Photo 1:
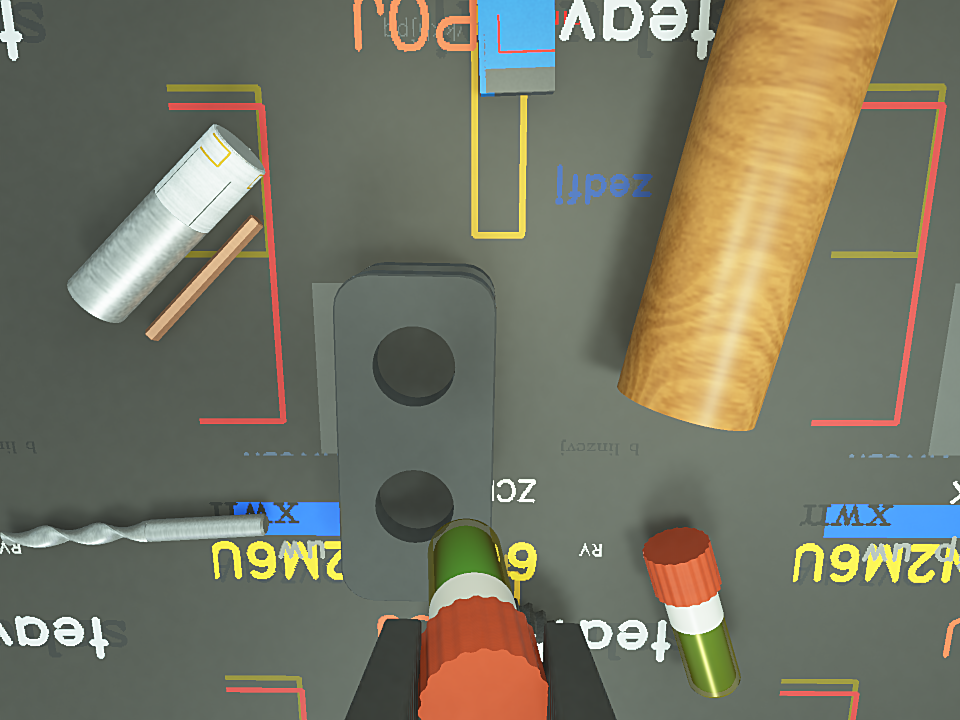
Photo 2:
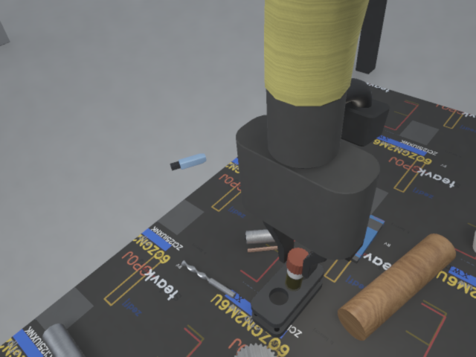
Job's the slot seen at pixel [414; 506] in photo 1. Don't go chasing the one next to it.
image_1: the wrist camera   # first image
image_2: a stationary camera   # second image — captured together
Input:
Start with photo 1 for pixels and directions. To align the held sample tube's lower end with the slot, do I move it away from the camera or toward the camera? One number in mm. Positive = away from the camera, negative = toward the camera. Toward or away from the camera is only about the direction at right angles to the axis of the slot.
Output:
+5.5
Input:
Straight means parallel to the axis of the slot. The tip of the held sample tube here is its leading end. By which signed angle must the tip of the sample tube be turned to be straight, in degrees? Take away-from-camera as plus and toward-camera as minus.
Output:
-2°
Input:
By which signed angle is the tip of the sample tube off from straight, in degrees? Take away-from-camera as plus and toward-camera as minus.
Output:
+2°
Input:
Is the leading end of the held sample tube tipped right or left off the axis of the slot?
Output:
Left
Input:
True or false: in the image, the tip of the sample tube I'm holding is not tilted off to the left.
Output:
False
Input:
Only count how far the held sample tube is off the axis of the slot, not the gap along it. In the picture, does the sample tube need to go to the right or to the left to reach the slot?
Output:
It needs to go to the left.
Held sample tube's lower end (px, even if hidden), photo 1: [464, 550]
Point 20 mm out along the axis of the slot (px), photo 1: [404, 552]
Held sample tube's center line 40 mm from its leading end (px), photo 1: [484, 701]
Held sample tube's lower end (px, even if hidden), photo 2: [292, 284]
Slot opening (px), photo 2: [278, 296]
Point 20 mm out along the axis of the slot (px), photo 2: [278, 283]
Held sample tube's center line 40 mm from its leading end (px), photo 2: [298, 257]
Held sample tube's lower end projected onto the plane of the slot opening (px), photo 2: [292, 300]
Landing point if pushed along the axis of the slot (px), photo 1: [468, 491]
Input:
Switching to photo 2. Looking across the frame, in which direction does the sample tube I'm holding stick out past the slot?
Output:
To the right.
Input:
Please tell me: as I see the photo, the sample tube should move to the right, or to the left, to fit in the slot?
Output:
To the left
